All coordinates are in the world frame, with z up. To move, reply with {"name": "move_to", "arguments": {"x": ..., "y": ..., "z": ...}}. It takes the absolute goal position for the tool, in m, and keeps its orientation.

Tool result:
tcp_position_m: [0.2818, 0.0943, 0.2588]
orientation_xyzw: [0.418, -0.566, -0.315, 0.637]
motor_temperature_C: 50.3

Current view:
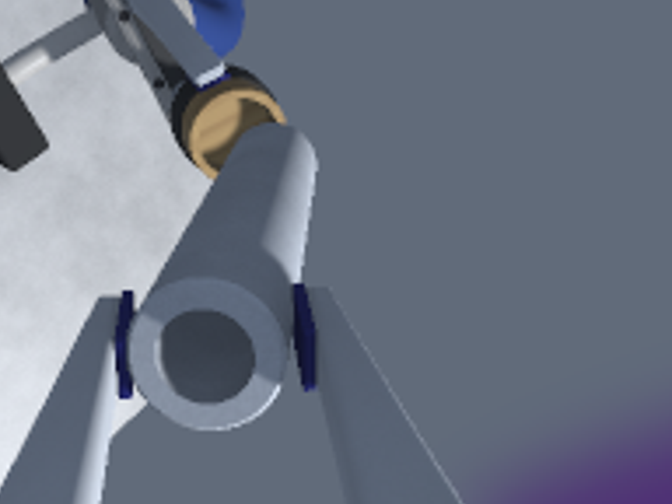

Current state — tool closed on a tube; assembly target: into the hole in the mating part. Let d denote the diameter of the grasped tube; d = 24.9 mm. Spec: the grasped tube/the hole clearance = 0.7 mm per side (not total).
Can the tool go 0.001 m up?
{"name": "move_to", "arguments": {"x": 0.2818, "y": 0.0943, "z": 0.2598}}
